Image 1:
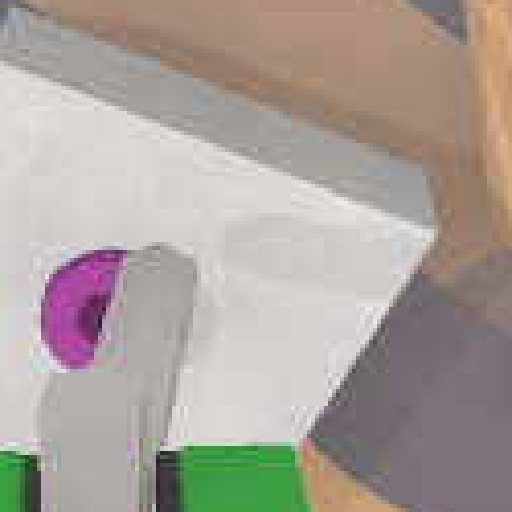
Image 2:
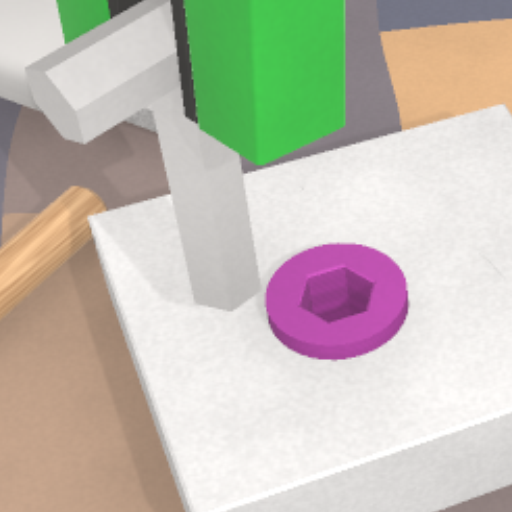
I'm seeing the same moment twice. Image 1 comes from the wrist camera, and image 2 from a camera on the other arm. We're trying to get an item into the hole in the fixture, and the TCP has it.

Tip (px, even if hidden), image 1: (160,273)
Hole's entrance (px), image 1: (114,324)
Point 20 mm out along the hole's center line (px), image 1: (102,441)
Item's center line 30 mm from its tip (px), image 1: (116,453)
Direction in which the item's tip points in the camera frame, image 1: [0.18, -0.47, 0.86]
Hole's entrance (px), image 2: (336,292)
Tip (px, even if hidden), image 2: (225,285)
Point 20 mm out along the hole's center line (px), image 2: (320,174)
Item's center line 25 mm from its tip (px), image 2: (198,142)
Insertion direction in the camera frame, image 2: [-0.06, 0.69, 0.72]
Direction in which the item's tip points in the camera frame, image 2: [-0.10, 0.62, 0.78]
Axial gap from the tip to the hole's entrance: 6.4 mm
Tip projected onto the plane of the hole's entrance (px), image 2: (233,321)
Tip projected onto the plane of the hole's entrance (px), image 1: (162,240)

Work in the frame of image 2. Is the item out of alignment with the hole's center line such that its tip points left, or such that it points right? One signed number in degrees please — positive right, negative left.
-1

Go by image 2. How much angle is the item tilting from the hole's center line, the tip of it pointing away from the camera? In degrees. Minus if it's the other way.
6

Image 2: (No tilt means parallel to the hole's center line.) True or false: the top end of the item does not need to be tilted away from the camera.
False

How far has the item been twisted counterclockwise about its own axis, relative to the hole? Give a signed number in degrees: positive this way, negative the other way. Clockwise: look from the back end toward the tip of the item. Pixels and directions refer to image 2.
23

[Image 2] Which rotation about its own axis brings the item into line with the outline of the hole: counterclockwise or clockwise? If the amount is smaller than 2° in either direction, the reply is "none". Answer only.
Clockwise

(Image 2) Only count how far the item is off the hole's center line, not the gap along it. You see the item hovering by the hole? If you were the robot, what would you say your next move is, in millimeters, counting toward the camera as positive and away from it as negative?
-1.9 mm

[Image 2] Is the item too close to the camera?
Yes.
